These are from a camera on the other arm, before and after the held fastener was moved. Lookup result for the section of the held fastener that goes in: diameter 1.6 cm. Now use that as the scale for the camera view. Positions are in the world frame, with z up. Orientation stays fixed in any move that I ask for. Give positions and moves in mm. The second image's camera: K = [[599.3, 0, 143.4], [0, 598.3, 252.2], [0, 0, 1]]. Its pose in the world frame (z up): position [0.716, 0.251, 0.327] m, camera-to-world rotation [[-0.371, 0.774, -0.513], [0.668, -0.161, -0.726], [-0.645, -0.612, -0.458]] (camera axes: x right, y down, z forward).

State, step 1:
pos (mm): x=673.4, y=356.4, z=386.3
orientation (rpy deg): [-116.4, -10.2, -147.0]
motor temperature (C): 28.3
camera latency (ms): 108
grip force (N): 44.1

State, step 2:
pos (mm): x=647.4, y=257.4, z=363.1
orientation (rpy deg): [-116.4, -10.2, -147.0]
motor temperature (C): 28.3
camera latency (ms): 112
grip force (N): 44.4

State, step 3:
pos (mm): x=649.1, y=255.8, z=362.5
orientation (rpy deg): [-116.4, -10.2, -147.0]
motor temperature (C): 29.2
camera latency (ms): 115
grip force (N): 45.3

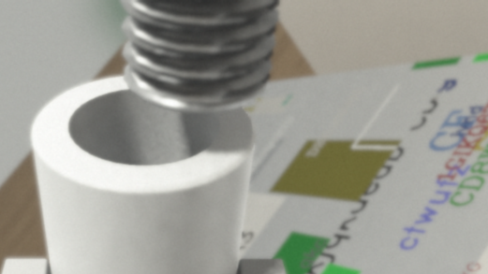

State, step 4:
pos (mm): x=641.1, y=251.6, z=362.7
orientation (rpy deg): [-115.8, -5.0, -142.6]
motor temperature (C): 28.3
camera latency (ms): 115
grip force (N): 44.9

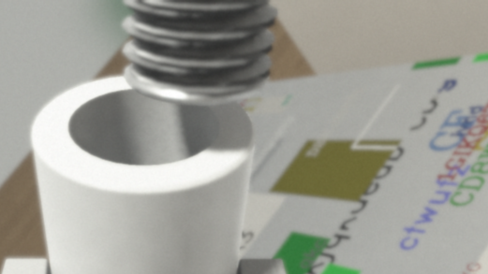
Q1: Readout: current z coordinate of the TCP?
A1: 362.7 mm

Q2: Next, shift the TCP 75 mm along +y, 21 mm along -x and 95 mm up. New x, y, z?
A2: x=620.1, y=326.6, z=457.7

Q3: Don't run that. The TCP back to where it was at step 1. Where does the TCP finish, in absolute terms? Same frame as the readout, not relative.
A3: x=673.4, y=356.4, z=386.3

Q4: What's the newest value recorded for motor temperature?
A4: 28.3 C
